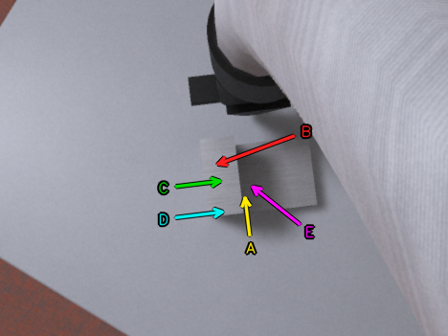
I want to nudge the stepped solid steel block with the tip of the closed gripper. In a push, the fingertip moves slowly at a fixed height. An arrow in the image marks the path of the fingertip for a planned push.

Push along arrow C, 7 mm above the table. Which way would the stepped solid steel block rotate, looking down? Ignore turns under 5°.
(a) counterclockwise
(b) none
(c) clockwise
b
